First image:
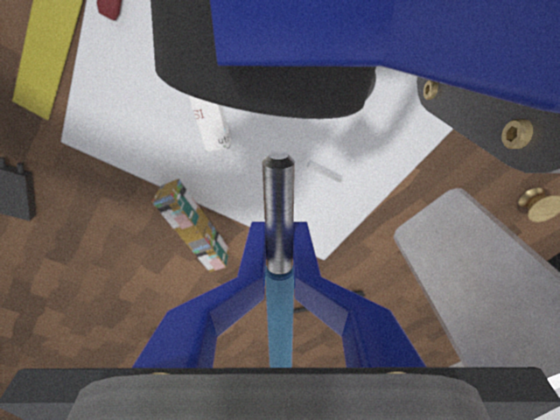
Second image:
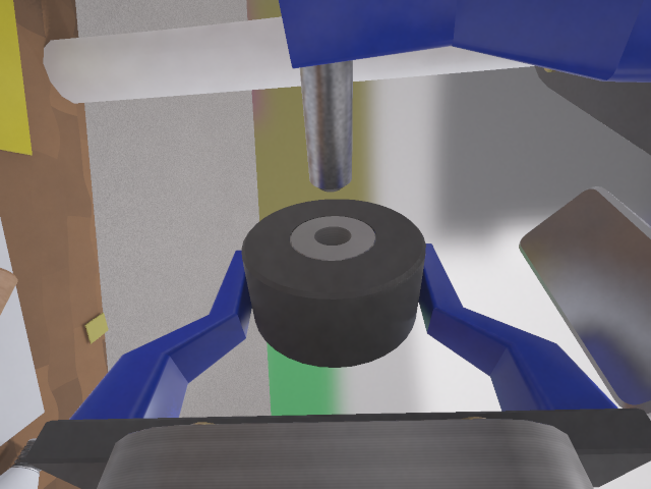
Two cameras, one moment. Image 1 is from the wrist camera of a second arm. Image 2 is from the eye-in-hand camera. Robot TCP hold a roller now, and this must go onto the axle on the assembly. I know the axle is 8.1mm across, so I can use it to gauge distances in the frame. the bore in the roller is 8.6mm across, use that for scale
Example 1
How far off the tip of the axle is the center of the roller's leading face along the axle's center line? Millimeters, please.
15.4 mm

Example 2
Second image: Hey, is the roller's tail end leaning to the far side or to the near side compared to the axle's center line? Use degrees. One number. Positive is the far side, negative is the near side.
-10

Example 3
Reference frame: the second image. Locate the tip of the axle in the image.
[331, 185]

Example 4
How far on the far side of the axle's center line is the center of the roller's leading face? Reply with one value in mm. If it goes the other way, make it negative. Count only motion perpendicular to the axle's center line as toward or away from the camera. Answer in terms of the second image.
2.9

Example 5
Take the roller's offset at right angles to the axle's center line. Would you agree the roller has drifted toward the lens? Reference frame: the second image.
No

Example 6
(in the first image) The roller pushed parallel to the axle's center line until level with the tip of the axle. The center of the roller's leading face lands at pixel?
[266, 155]

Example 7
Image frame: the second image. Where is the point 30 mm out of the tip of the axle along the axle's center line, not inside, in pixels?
[335, 286]

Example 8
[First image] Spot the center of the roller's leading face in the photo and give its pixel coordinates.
[263, 86]

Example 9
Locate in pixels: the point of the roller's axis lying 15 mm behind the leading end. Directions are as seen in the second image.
[334, 286]

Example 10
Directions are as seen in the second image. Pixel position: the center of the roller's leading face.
[332, 235]

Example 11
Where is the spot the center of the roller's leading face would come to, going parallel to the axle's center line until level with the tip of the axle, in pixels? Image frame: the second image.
[330, 177]

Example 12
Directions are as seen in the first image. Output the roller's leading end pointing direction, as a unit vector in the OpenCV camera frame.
[-0.16, 0.82, 0.55]

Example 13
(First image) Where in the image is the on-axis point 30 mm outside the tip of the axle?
[276, 0]

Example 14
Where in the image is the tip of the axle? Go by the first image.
[278, 155]
